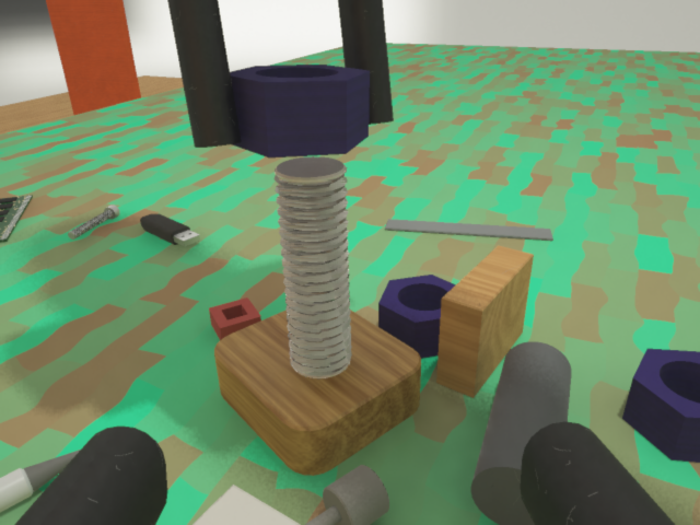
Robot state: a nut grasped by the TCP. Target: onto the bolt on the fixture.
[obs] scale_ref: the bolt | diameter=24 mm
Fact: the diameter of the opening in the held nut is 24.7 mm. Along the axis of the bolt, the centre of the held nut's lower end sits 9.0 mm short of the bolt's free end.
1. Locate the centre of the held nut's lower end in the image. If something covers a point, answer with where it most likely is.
(299, 140)

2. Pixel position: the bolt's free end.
(310, 166)

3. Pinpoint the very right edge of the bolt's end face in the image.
(343, 164)

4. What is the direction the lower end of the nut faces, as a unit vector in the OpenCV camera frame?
[-0.01, 0.91, 0.42]

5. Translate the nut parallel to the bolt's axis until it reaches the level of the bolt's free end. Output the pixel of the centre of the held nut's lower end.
(301, 168)

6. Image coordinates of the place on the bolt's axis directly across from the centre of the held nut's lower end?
(308, 139)

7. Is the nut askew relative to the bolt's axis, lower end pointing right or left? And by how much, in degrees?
1° left

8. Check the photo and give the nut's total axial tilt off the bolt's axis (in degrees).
2
